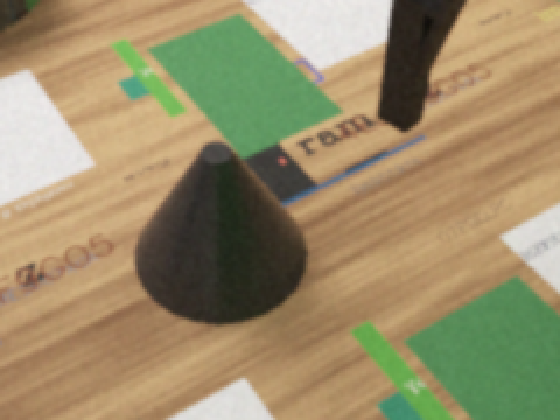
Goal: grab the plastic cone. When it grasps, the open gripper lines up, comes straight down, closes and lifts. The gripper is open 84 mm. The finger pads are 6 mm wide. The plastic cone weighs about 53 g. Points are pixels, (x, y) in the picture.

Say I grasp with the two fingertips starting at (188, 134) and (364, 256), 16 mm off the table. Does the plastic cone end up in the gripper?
No
